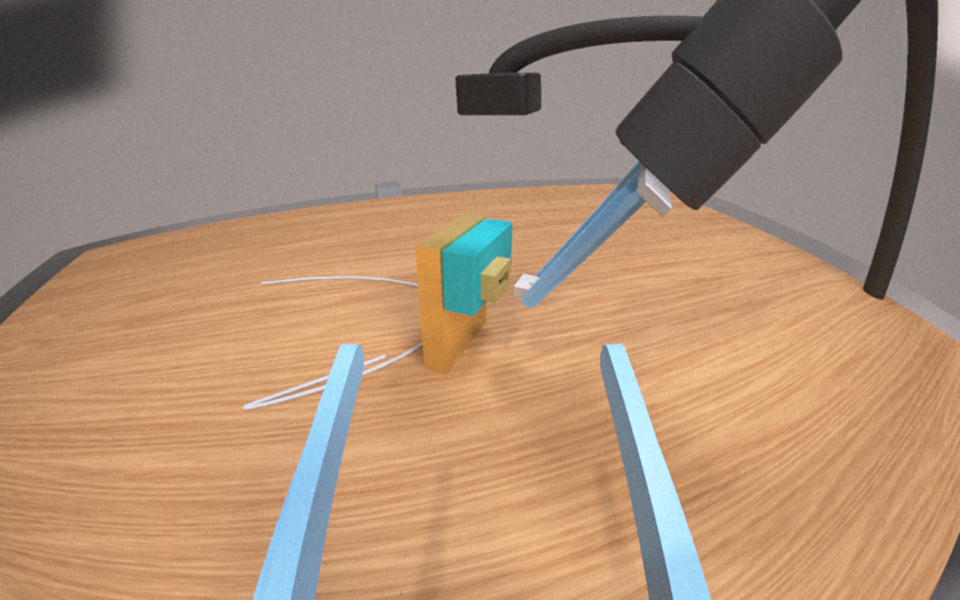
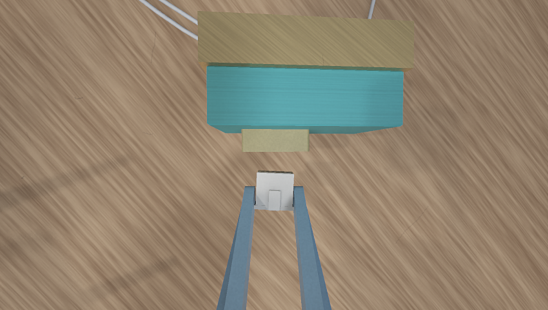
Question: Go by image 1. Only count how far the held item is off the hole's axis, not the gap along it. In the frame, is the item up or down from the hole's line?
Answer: It's down from the line in the frame.
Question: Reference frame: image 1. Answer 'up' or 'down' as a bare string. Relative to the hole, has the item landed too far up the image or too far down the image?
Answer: down
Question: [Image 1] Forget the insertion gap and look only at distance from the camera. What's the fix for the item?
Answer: Move it toward the camera.
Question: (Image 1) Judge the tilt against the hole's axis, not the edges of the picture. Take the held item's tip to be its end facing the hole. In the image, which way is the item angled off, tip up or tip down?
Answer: Tip up
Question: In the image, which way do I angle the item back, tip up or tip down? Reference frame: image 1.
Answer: Tip down
